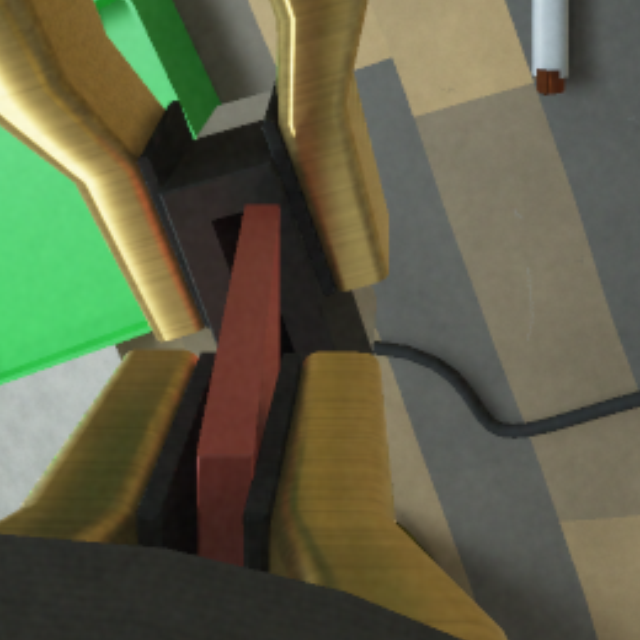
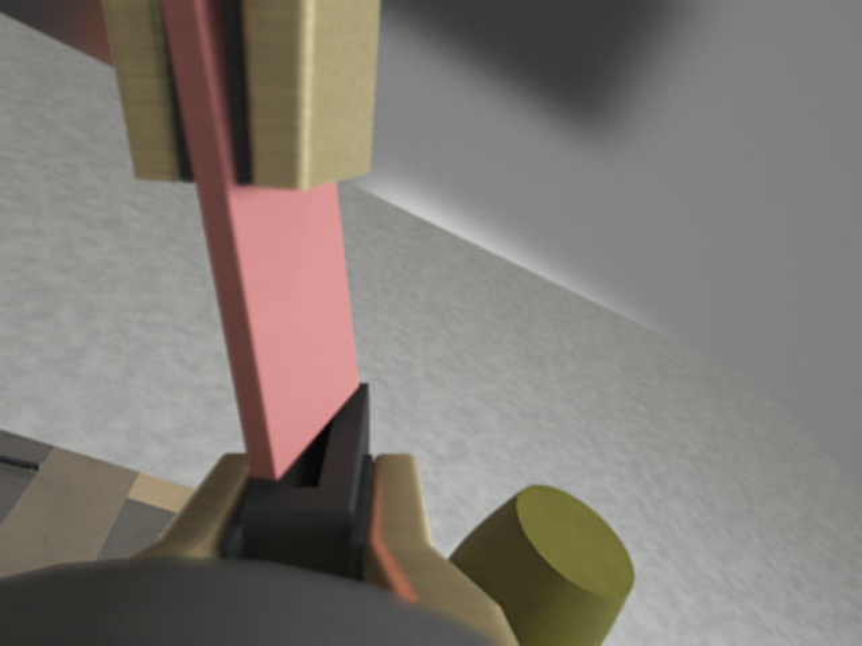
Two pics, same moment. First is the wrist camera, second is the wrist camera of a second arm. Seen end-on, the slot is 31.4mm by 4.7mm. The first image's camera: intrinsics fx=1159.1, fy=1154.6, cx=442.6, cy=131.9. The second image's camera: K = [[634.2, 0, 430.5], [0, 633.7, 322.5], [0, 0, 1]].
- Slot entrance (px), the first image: (265, 320)
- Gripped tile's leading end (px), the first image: (263, 315)
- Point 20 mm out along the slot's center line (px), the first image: (244, 391)
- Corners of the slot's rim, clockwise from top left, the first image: (211, 220), (244, 211), (317, 414), (285, 423)
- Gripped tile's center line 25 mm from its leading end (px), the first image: (253, 402)
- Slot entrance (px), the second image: (316, 434)
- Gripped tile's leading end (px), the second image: (311, 426)
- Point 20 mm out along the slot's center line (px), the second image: (312, 324)
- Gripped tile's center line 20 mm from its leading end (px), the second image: (295, 313)
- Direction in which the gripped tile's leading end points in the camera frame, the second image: [0.06, 0.94, 0.34]
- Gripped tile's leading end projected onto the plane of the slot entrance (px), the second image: (312, 439)
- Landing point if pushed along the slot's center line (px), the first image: (265, 307)
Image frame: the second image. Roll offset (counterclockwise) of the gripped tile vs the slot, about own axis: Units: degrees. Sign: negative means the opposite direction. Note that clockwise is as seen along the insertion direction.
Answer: -18
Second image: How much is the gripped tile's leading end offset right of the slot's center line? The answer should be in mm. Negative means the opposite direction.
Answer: -0.8
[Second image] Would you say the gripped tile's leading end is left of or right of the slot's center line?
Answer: Left
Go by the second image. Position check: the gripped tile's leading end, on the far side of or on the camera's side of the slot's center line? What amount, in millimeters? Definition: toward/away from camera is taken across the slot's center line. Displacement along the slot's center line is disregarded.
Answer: 1.6 mm to the camera's side
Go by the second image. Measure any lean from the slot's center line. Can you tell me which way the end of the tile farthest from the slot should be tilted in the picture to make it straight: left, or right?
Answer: Right
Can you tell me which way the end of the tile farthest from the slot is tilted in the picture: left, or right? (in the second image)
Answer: Left
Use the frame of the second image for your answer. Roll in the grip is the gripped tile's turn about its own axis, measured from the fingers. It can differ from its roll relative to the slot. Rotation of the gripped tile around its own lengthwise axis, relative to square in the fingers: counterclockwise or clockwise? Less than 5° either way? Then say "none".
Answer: none
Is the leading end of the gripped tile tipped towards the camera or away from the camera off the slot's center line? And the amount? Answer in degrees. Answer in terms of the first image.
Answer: 3° away
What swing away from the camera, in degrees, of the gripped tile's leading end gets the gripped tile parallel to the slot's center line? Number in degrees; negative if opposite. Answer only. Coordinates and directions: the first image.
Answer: -3
